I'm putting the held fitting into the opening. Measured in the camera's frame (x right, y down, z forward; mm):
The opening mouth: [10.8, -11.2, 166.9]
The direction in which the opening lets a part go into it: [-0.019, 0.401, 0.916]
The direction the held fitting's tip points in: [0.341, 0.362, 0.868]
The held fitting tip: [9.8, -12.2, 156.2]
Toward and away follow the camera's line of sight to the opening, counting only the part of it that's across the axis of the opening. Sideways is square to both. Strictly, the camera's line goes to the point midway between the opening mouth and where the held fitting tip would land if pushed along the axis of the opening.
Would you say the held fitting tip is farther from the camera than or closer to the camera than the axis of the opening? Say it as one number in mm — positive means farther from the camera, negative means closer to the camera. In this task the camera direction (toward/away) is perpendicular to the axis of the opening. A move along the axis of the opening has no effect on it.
-3
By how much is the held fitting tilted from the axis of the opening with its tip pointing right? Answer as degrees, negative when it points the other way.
21
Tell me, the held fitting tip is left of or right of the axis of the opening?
left
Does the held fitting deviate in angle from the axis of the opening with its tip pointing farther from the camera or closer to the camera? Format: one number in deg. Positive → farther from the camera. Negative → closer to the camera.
5
